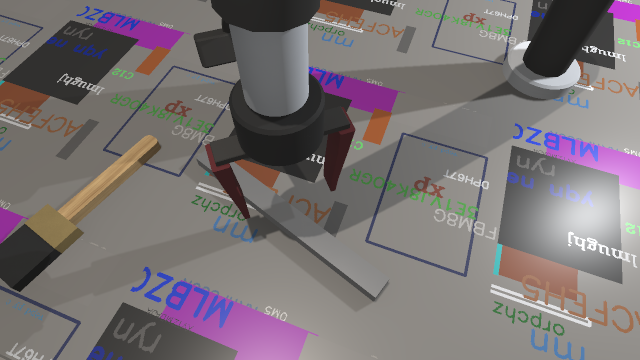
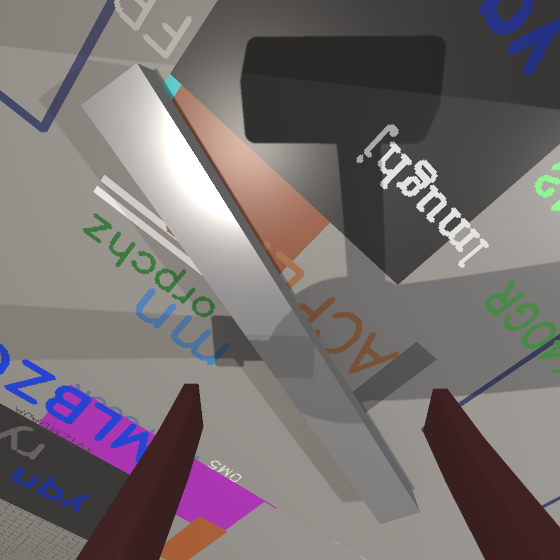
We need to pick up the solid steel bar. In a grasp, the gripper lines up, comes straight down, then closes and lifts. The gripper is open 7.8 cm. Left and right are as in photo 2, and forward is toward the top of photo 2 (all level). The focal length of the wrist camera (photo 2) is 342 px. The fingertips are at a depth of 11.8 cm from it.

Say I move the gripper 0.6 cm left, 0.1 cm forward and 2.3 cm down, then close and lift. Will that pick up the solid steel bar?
No
